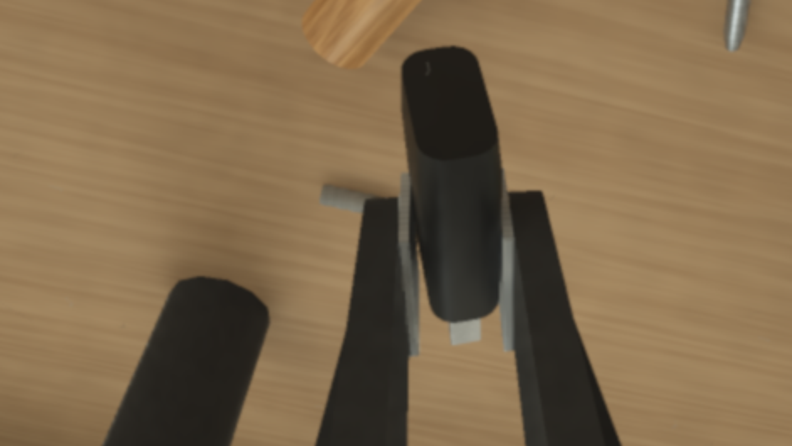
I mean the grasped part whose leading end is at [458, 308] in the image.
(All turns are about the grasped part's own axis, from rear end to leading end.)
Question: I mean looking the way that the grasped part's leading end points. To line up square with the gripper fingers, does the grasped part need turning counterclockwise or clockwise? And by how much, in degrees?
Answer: 8 degrees clockwise

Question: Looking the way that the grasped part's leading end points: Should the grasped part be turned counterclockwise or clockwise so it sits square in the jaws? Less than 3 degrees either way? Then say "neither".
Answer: Clockwise
